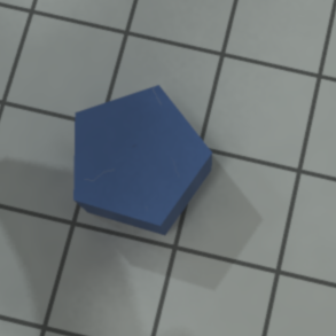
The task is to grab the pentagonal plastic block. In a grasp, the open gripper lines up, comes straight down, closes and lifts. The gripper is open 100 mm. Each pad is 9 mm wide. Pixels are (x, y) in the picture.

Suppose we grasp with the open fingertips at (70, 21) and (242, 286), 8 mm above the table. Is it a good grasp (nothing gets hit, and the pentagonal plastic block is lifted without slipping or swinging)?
Yes
